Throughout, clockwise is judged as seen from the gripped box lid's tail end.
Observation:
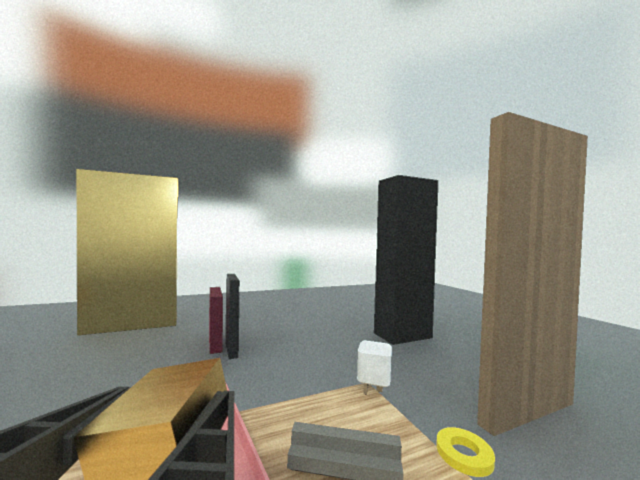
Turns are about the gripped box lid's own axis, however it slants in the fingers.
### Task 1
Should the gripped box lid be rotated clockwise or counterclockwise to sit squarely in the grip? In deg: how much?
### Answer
12 degrees clockwise
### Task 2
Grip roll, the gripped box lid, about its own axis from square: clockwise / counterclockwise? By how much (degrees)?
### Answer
12 degrees counterclockwise
